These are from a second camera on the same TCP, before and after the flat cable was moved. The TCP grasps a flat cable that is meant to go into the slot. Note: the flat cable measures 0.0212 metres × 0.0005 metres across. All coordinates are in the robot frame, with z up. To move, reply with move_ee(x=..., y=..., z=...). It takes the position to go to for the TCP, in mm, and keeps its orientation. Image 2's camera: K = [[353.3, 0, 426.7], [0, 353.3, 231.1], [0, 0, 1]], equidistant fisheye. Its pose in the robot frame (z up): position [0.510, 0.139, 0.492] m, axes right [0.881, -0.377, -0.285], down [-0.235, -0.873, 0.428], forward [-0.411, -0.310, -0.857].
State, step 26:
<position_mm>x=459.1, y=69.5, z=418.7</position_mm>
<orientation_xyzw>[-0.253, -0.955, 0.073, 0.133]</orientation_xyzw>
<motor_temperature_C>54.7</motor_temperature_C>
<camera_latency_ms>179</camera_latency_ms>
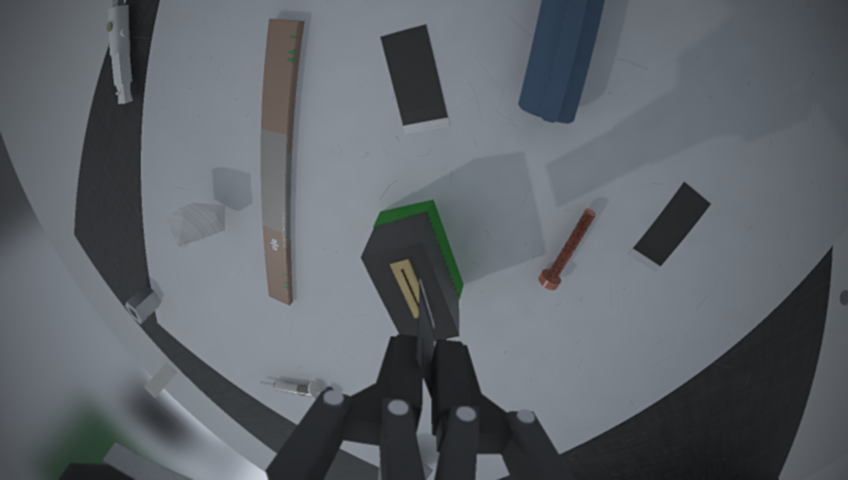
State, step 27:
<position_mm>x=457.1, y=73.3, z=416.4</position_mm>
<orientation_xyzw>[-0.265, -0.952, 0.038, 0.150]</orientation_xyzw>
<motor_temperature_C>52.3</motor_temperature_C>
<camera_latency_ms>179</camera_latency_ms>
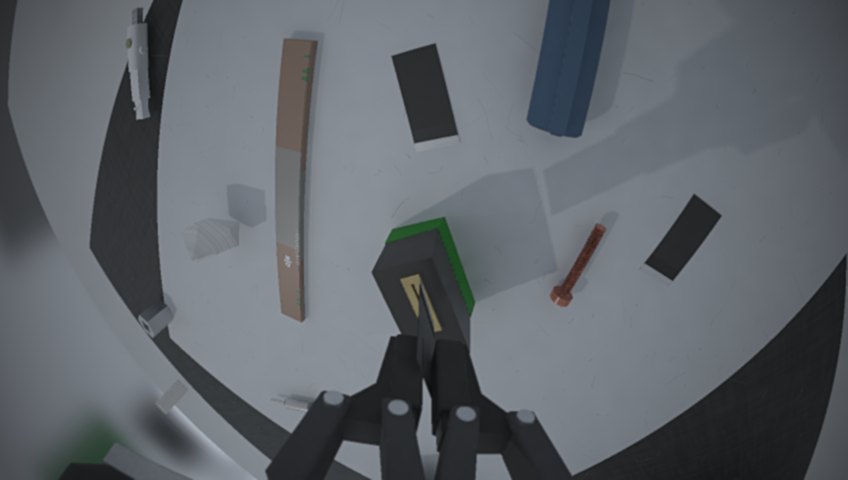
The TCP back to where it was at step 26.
move_ee(x=459.1, y=69.5, z=418.7)

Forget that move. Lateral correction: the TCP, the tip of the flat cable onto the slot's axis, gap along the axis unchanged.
move_ee(x=452.5, y=69.2, z=417.3)
